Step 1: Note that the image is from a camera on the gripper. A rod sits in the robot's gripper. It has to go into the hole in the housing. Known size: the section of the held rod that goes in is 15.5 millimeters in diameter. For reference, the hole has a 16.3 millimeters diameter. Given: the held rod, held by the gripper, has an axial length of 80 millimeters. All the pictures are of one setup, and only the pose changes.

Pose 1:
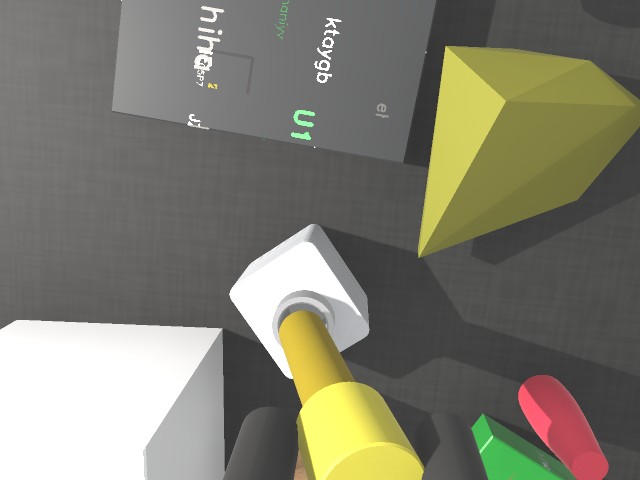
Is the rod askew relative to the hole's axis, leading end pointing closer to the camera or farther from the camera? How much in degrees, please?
0 degrees

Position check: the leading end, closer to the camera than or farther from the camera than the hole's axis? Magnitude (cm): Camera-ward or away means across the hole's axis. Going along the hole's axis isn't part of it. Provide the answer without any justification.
0.00 cm

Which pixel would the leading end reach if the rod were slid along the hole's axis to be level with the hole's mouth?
(302,326)

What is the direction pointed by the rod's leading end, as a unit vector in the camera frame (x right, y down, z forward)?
[-0.20, -0.27, 0.94]

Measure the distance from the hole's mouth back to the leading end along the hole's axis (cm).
0.39

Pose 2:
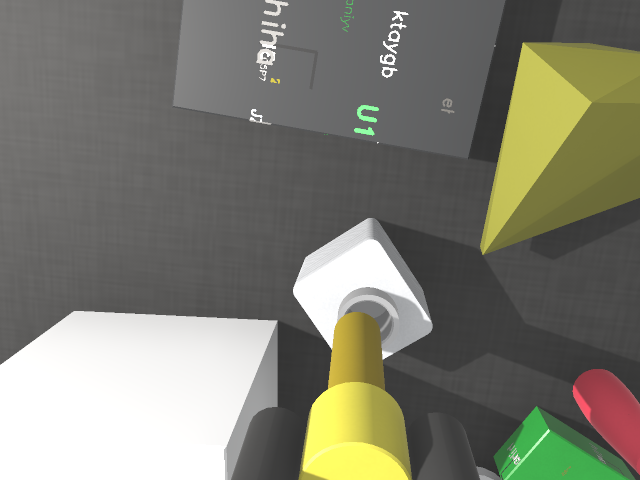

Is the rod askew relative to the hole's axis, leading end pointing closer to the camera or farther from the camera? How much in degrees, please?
0 degrees

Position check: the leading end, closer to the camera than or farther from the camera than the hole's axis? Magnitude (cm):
0.13 cm farther

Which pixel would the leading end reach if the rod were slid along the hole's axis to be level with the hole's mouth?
(357,327)

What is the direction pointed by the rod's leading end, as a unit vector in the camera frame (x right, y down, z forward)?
[0.07, -0.26, 0.96]

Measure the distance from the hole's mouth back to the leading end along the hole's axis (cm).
0.42

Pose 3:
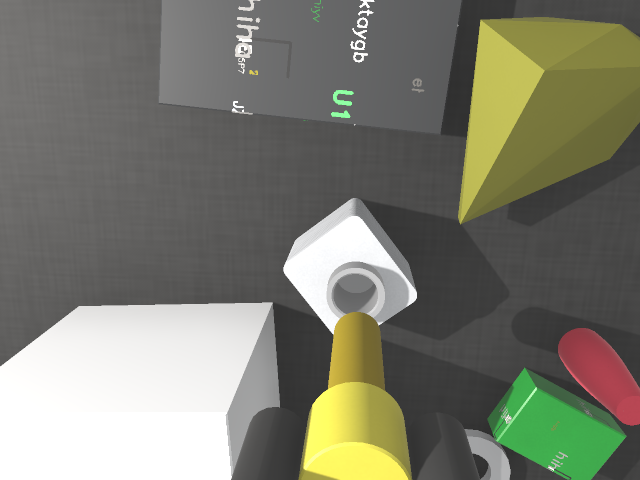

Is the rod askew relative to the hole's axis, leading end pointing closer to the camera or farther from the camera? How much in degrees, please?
0 degrees

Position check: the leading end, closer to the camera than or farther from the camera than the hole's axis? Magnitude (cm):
0.65 cm farther

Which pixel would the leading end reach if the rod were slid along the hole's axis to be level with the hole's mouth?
(357,312)

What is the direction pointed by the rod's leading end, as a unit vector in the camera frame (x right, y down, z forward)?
[0.07, -0.26, 0.96]

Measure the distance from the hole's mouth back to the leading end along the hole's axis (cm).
1.75
